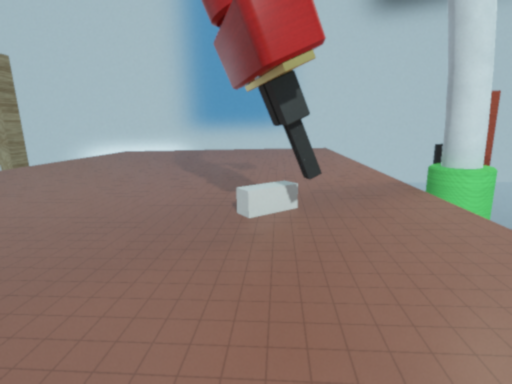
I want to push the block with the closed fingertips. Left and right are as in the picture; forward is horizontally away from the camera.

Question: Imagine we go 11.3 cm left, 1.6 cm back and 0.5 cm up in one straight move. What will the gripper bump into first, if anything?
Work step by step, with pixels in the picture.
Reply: Path of the gripper's tip: (312, 175) to (181, 175)
Height above the table: 4.4 cm to 4.9 cm
Nothing is in the way.
Answer: Nothing
